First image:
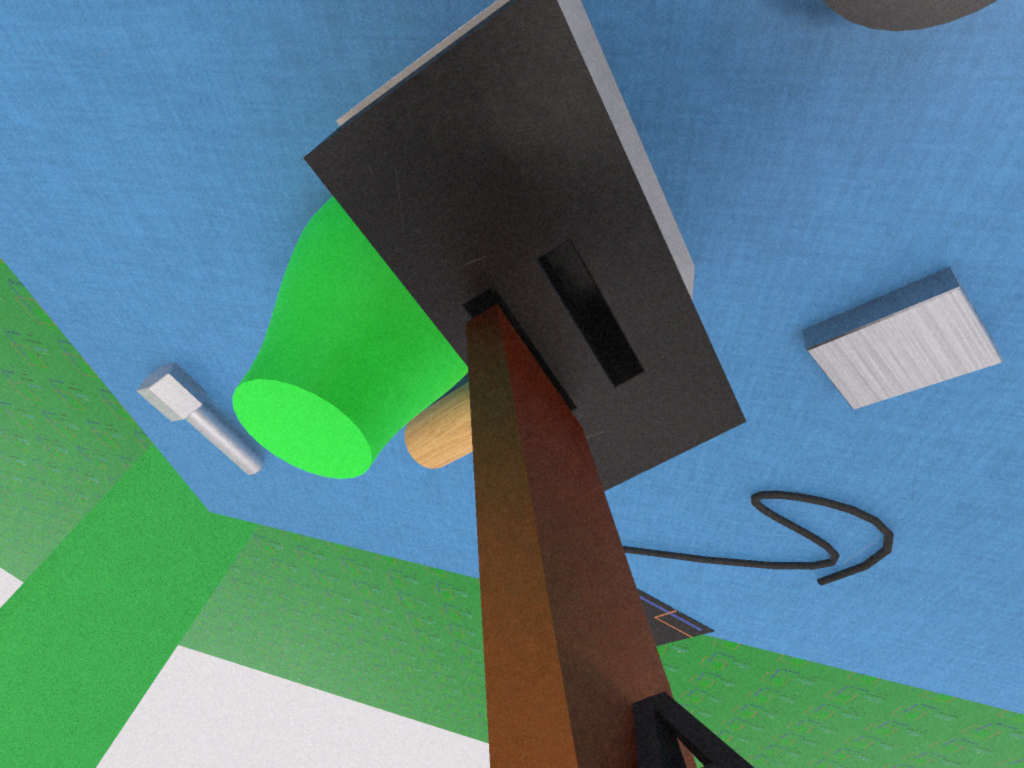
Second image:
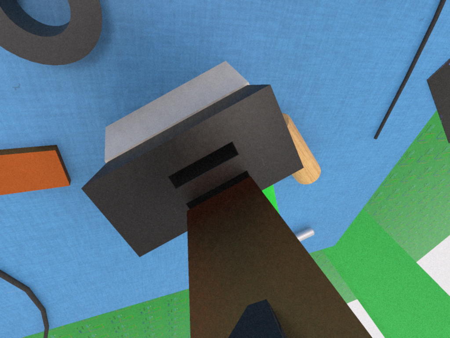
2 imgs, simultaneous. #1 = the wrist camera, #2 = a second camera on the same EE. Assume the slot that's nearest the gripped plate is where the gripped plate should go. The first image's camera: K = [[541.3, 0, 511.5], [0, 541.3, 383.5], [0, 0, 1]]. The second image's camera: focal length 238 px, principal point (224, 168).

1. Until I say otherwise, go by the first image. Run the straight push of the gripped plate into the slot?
Yes. It's lined up and straight, so slide it straight in.
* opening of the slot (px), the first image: (523, 360)
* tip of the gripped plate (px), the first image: (528, 378)
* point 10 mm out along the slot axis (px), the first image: (529, 386)
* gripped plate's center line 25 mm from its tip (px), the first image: (547, 461)
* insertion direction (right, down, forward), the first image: [-0.10, -0.54, 0.83]
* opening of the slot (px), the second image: (219, 192)
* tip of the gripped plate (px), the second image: (221, 198)
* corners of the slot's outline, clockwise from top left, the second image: (186, 204), (246, 170), (252, 182), (193, 214)
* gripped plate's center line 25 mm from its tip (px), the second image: (231, 227)
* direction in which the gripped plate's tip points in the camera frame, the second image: [-0.16, -0.32, 0.93]
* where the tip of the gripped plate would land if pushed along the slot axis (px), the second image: (219, 192)
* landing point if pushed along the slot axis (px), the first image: (524, 360)
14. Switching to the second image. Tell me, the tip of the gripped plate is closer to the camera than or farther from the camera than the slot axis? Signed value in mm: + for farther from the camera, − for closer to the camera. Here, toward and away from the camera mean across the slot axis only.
0
